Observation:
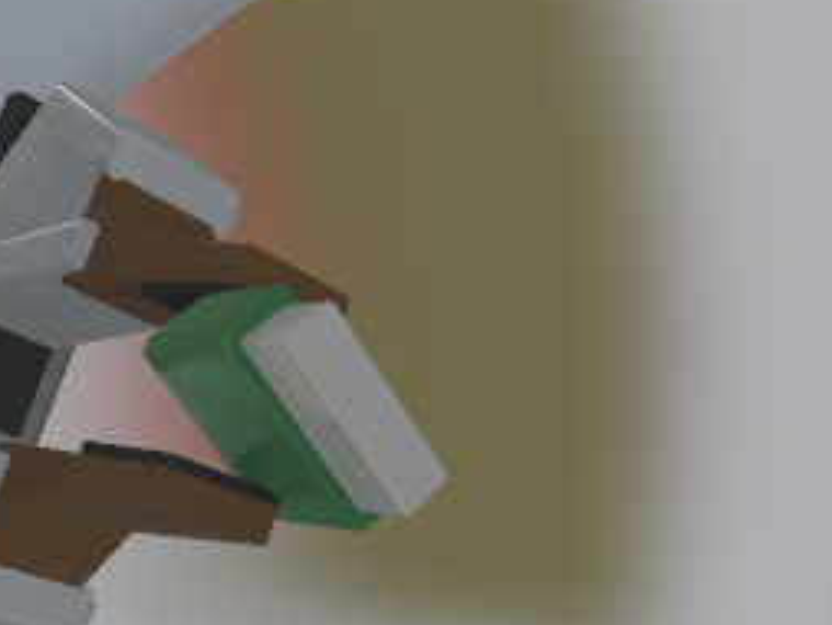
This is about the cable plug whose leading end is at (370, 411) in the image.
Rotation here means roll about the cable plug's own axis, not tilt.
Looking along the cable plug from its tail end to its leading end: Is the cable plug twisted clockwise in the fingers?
no
